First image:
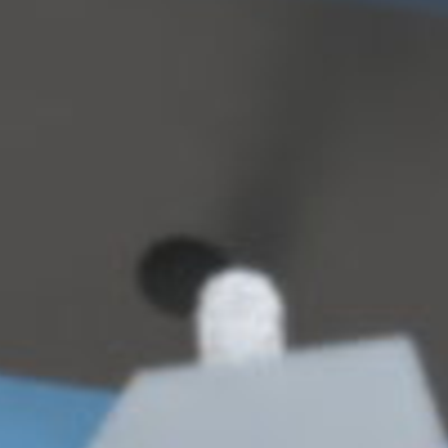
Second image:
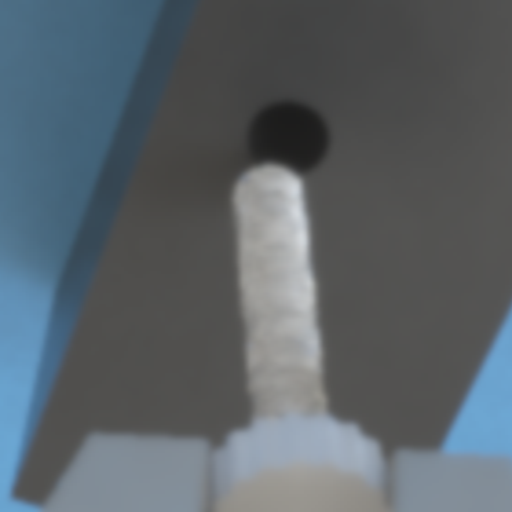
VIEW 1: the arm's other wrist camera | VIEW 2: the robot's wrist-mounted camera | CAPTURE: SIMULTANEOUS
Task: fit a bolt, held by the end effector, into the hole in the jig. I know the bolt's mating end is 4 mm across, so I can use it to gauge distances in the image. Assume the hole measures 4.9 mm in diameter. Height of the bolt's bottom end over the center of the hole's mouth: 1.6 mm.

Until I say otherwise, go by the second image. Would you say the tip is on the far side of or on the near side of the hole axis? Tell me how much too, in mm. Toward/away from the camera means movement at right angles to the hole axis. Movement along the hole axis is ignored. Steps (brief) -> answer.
The second image: tip at (268, 192), hole at (288, 138)
The first image: tip at (239, 305), hole at (185, 277)
Let g be the gap along the axis, d the offset away from the second image's camera, and s the offset to the right in the second image
s ≈ -0.9 mm
In the second image it looks 3.2 mm out along the axis: 0.46 g + 0.89 d + 0.01 s = 3.2
In the first image it looks 0.9 mm out along the axis: 0.56 g - 0.27 d - 0.79 s = 0.9
Solving: g = 1.7 mm, d = 2.7 mm
Answer: far side, 2.7 mm

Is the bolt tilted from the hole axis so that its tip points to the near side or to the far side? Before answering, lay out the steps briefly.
Tip at (268, 192)
20 mm back along its center line: (289, 417)
If it were straight, that would be at (252, 374)
The difference has a component of 42.1 px to the far side
At about 16.0 px/mm, that's 42.1 / 16.0 = 2.6 mm
Its rear end leans asin(2.6 / 20) = 7° that way, so its tip points to the near side
Answer: near side
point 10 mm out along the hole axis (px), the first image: (163, 392)
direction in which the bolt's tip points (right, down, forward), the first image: [-0.04, -0.49, 0.87]
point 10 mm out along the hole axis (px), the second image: (282, 221)
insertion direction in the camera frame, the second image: [0.04, -0.56, 0.83]
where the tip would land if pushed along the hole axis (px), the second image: (269, 179)
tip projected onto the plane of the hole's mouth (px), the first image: (242, 287)

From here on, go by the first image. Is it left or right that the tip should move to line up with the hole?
left
